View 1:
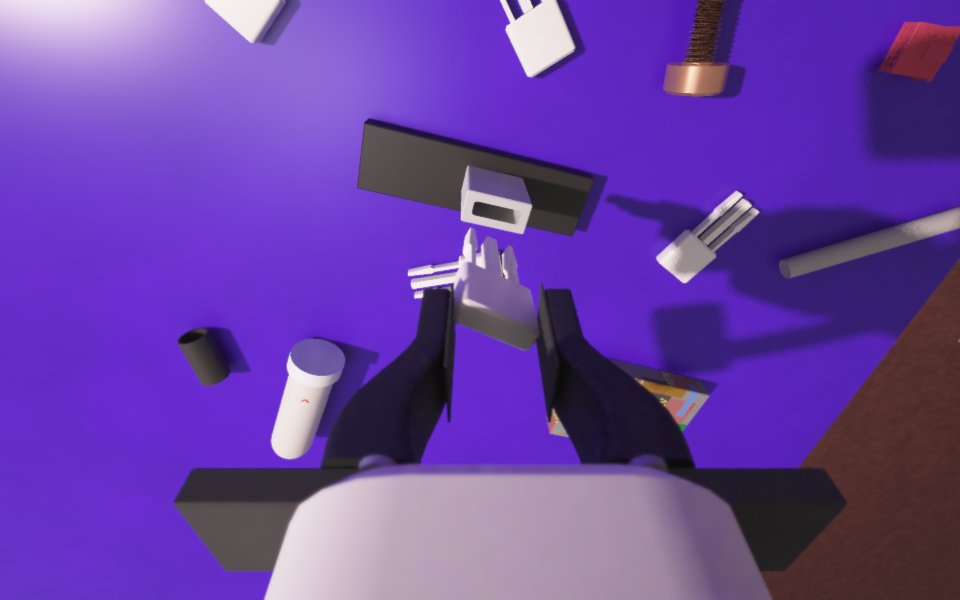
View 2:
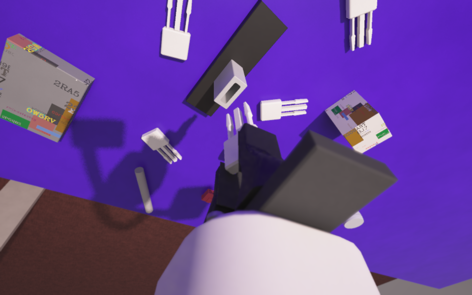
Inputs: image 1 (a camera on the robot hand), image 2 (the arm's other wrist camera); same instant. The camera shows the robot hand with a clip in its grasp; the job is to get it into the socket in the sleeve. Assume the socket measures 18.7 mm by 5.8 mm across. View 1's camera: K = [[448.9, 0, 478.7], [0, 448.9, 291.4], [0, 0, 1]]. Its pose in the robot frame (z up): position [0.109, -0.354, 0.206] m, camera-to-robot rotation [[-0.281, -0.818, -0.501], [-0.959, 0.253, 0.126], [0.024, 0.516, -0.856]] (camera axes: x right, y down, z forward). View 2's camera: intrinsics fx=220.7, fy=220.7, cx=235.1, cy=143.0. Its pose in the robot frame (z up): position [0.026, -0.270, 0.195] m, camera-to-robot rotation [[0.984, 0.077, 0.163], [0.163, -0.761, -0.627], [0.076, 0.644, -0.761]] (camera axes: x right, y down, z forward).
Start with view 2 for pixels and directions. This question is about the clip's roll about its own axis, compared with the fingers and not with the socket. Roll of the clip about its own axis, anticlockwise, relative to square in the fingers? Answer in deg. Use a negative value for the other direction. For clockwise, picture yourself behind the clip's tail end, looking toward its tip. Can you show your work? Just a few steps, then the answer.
Across its tip, its midline runs from x=227, y=116 to x=247, y=103
Square in the fingers, that would run from x=232, y=119 to x=242, y=100
So it's rolled about 28° clockwise
So: -28

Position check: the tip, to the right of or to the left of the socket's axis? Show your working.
Tip at x=237, y=110, socket at x=230, y=93
Gap along the axis ≈ 29.3 mm
Pushed straight in, it lands at x=234, y=89
Its miss has a component of 4.4 px to the right
Scale that way ≈ 1.34 px/mm
Offset = 4.4 / 1.34 = 3.3 mm
So: Right

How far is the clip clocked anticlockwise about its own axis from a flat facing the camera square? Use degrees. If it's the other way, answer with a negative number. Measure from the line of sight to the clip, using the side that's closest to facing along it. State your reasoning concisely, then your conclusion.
Across its tip, its midline runs from x=227, y=116 to x=247, y=103
Square to the camera, that would run from x=225, y=112 to x=249, y=108
So it's rolled about 28° anticlockwise
So: 28

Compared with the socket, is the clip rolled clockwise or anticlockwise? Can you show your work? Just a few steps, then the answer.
Across its tip, its midline runs from x=227, y=116 to x=247, y=103
Matched to the socket, that would run from x=229, y=118 to x=245, y=102
So it's rolled about 14° clockwise
So: Clockwise

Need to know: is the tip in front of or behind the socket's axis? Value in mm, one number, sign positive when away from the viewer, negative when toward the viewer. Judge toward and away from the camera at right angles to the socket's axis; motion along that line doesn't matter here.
-2.8

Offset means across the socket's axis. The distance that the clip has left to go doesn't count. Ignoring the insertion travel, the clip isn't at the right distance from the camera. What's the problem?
It's too close to the camera.
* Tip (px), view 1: x=488, y=242
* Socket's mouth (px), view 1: x=496, y=213
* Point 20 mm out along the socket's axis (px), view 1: x=499, y=234
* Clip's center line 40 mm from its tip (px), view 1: x=495, y=310
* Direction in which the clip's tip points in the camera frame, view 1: [-0.02, -0.52, 0.86]
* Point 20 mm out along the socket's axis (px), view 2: x=232, y=107
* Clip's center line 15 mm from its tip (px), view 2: x=239, y=123
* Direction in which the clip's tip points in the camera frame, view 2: [-0.08, -0.64, 0.76]
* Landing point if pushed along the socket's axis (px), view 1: x=485, y=210

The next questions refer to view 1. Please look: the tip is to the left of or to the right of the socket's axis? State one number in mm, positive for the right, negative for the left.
-4.0

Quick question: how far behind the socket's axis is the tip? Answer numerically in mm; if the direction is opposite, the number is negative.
-1.8

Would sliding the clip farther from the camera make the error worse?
No
